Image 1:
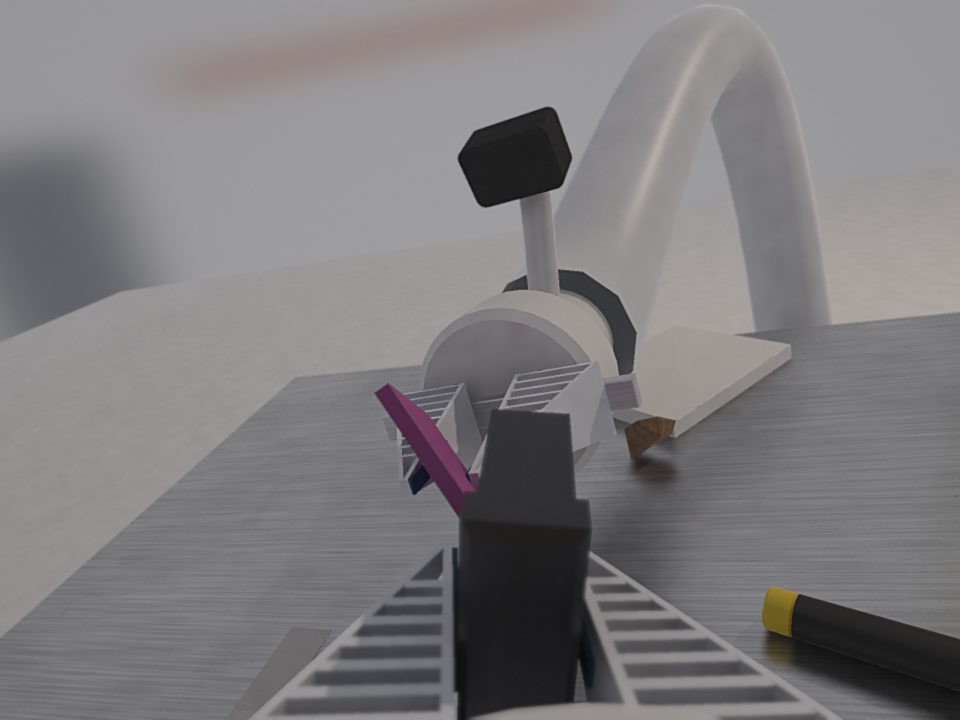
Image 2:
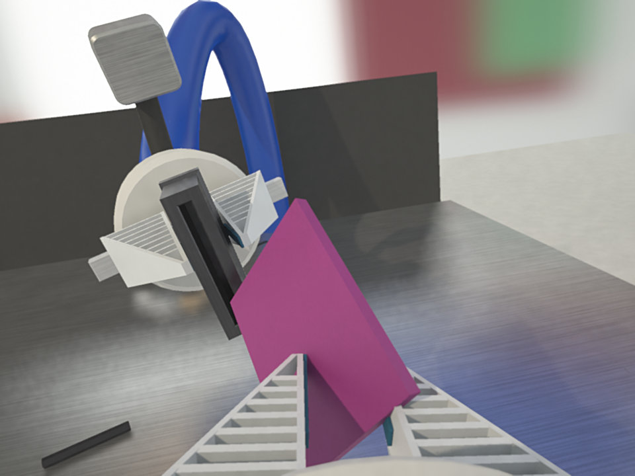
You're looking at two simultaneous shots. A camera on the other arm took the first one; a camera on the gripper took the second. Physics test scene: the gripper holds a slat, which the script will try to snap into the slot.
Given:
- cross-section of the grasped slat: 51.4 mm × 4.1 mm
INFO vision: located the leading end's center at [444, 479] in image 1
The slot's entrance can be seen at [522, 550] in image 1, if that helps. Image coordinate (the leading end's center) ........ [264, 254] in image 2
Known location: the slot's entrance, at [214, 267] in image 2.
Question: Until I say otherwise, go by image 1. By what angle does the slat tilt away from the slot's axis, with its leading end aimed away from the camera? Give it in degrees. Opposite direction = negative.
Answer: -34
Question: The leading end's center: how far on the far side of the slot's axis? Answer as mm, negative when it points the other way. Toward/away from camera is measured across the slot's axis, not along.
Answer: -1
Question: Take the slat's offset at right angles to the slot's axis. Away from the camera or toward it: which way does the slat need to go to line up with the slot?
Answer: away
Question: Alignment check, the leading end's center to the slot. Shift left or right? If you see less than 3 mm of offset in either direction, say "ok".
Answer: Right
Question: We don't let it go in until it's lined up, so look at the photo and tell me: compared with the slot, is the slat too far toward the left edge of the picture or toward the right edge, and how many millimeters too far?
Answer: Toward the left edge, 19 mm
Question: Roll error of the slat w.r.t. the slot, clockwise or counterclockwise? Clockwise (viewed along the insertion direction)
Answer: Clockwise
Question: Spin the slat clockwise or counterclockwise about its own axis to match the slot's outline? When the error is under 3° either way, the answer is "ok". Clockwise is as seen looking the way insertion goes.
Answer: Counterclockwise
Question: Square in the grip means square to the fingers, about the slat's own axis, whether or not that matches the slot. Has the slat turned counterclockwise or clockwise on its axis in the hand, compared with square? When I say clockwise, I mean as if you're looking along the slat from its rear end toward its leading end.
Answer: Clockwise
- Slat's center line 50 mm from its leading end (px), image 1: [464, 482]
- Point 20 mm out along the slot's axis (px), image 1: [525, 492]
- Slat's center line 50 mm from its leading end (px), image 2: [327, 390]
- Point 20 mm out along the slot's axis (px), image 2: [217, 287]
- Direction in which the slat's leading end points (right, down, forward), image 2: [-0.42, -0.71, 0.57]
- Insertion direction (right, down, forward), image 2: [-0.29, -0.27, 0.92]
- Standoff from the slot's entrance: 18 mm
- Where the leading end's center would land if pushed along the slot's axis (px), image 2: [256, 240]
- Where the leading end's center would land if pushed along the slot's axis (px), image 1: [430, 529]
